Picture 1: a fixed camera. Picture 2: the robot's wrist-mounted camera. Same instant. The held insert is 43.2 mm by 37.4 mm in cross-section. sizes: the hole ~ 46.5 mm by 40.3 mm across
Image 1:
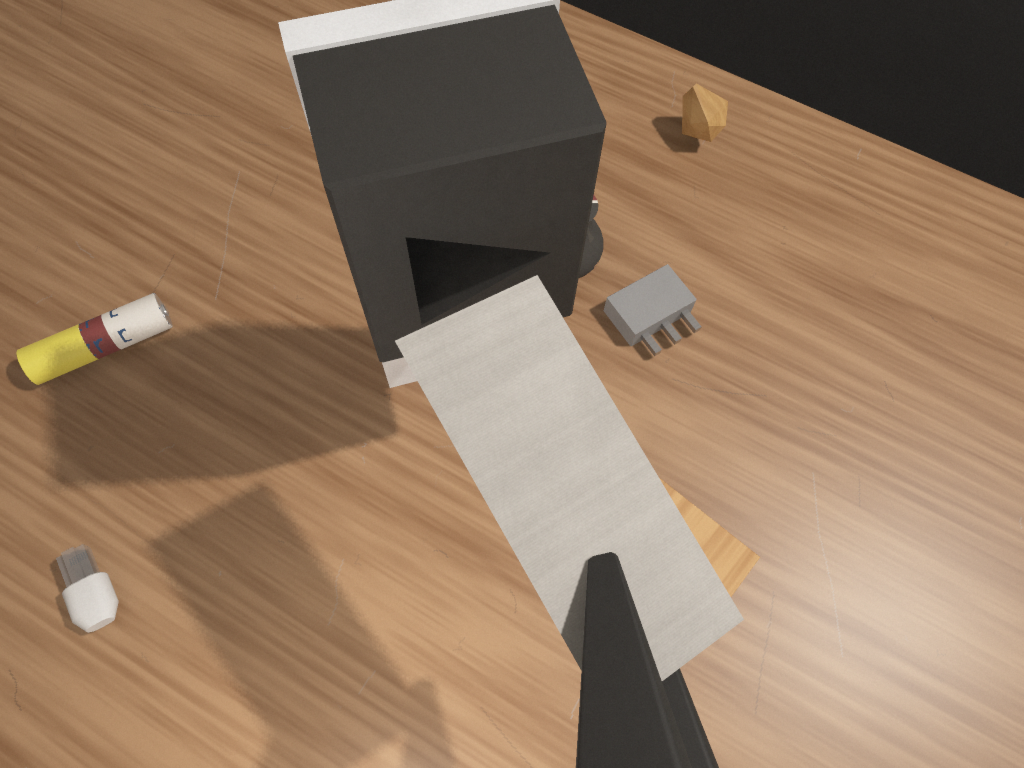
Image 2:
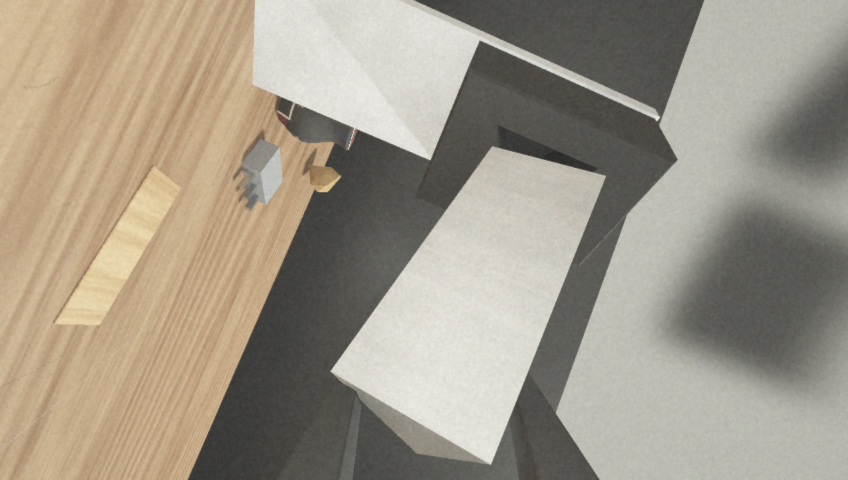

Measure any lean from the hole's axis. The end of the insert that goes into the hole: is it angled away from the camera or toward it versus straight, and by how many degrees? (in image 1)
Toward the camera, 15°

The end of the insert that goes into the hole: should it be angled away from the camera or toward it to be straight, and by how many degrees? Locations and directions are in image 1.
Away from the camera, 15°

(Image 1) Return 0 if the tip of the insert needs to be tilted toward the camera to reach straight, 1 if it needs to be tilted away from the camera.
1

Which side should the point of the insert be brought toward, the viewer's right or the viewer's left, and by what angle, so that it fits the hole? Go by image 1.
The viewer's right, 13°

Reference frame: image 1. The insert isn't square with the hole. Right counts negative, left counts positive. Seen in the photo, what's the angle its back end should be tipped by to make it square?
13°

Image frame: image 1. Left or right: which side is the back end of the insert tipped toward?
Right

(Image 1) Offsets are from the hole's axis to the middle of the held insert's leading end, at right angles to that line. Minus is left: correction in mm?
4.4 mm

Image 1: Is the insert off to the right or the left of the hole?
It's off to the left.

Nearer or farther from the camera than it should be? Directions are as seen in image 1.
nearer

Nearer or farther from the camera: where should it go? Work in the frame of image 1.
farther

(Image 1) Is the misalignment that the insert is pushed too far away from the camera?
No
